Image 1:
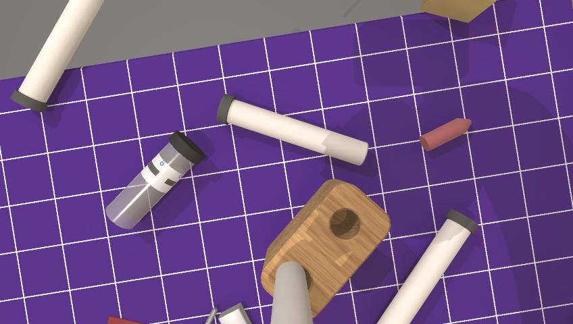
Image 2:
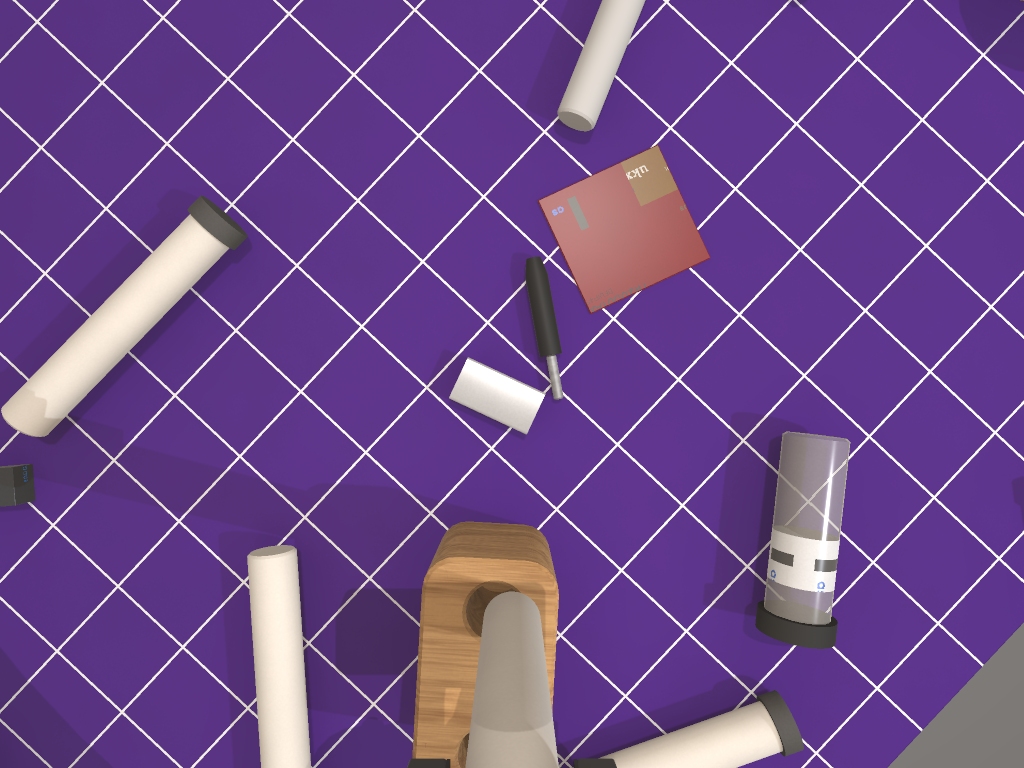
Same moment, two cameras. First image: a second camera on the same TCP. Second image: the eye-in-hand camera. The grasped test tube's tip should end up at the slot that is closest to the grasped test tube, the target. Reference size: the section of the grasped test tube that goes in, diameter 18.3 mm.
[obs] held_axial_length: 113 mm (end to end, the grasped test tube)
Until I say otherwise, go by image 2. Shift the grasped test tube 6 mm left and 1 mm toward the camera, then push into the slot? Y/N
Yes. It's already straight, so go ahead.
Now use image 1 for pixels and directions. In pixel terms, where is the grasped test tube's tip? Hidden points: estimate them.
[290, 275]
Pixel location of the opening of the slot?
[296, 281]
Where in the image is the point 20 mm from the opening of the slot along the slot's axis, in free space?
[297, 294]
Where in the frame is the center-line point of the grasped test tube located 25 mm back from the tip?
[290, 291]
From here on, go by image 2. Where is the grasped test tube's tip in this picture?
[512, 618]
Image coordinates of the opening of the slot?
[495, 613]
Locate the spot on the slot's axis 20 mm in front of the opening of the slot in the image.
[493, 637]
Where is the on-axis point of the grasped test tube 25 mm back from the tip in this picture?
[512, 651]
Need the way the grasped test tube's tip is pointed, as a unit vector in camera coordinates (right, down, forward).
[0.00, 0.00, 1.00]
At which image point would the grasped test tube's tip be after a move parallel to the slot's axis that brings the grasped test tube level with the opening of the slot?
[512, 617]
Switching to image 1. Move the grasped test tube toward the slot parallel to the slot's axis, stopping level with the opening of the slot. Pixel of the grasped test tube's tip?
[290, 274]
